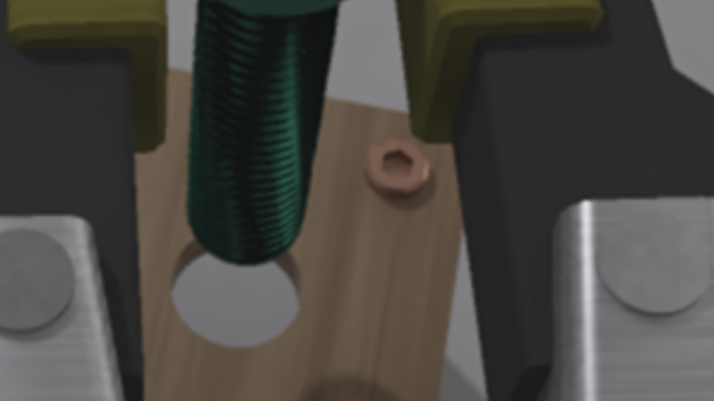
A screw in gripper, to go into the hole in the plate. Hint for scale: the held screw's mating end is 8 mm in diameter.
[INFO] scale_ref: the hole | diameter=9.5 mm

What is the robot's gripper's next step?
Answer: It's lined up and straight, so guide it straight in.
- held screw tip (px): [244, 214]
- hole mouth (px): [236, 285]
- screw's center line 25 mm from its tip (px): [265, 26]
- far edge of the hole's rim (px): [242, 225]
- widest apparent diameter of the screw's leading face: 116 px
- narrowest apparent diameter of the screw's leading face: 104 px
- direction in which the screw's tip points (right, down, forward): [0.06, 0.52, 0.85]
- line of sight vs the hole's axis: 23°
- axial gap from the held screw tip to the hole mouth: 13 mm
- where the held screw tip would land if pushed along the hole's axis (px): [237, 291]
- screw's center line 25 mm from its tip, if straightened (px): [264, 25]
